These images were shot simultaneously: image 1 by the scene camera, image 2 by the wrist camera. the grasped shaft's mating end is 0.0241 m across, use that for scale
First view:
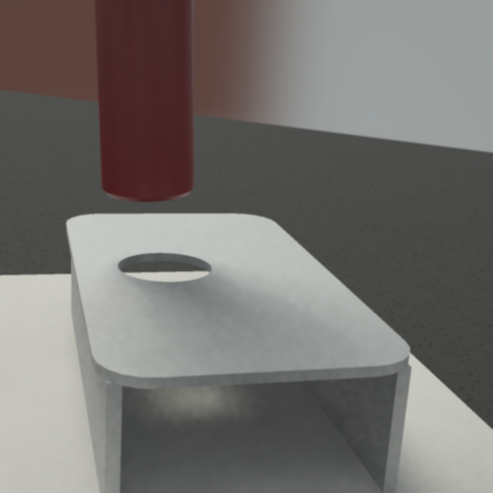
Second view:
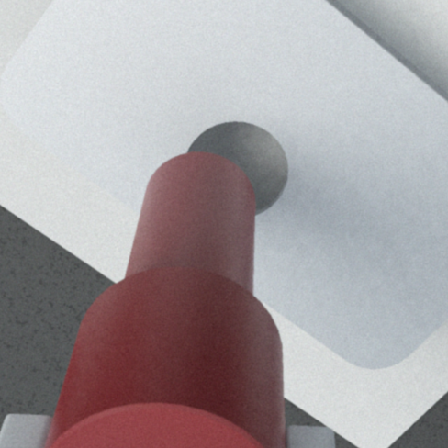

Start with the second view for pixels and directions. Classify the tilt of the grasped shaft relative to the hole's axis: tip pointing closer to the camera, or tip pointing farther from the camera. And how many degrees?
3° closer

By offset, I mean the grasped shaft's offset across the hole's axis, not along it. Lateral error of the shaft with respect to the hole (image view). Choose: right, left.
Left

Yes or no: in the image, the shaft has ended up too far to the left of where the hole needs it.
Yes
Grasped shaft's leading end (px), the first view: [148, 191]
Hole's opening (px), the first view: [165, 266]
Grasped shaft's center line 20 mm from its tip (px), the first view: [146, 115]
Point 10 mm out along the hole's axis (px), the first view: [166, 229]
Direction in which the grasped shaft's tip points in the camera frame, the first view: [-0.02, 0.95, 0.31]
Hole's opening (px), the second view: [235, 171]
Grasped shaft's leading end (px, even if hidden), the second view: [200, 200]
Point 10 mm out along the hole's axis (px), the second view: [235, 187]
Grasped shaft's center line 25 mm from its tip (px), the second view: [192, 257]
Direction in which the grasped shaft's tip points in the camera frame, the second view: [0.01, -0.48, 0.88]
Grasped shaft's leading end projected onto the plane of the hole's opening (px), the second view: [203, 168]
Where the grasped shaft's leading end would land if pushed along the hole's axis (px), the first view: [146, 259]
